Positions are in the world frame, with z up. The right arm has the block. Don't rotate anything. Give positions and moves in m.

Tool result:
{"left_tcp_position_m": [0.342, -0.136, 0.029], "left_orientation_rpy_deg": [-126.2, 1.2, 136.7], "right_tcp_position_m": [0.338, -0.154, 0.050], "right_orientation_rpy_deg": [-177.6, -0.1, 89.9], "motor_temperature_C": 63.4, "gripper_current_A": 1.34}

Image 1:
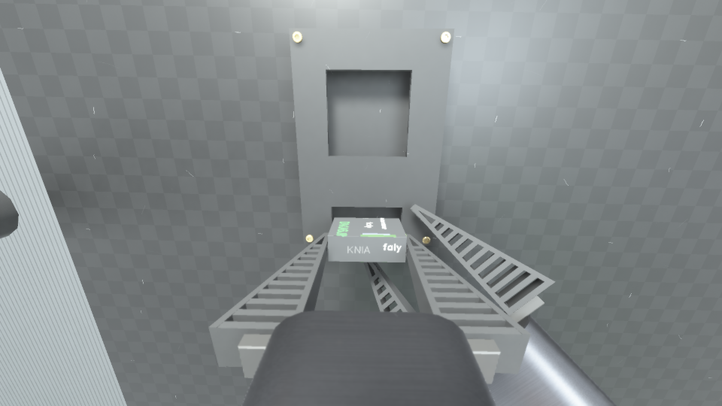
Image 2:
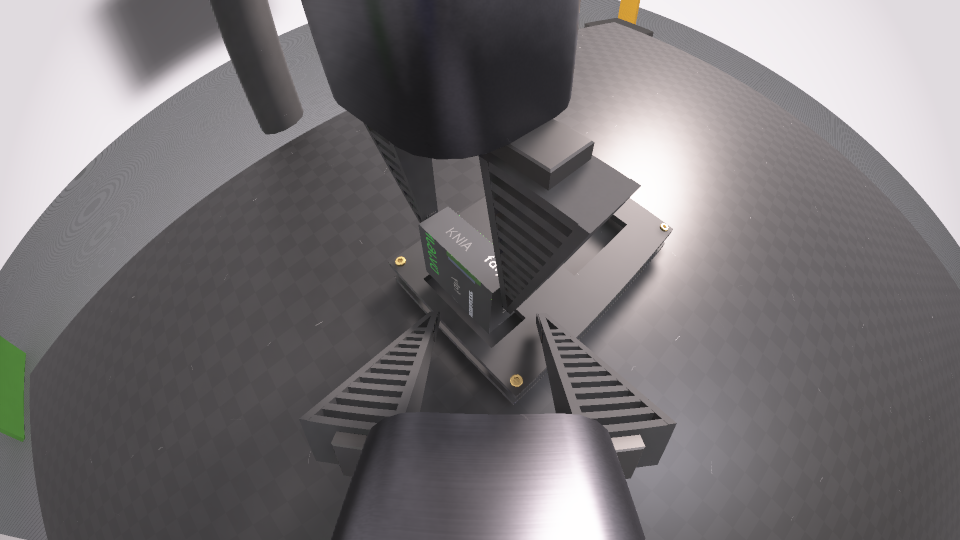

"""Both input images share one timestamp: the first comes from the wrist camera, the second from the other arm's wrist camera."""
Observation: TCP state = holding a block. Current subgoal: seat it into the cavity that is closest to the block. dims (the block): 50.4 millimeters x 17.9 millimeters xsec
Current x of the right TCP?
0.338

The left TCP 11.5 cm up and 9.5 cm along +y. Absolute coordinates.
[0.342, -0.041, 0.144]

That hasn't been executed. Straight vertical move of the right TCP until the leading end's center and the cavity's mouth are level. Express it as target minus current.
[0.000, 0.000, -0.010]
